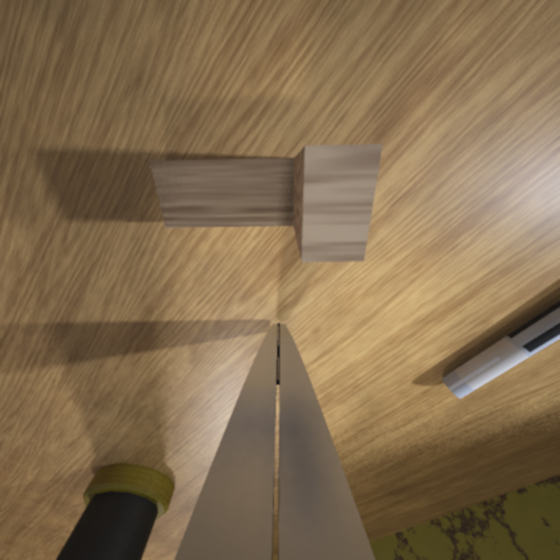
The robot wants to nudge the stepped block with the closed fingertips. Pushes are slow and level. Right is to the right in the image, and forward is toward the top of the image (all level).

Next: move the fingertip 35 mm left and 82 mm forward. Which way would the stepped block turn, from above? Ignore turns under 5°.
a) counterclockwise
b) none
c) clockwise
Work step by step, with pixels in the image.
The push goes from (278, 328) to (211, 204).
In the image, it goes mostly up.
The center of mass is at (273, 195).
The push's line passes left of the center of mass.
Pushing up, left of the center of mass, turns it clockwise.
Answer: c
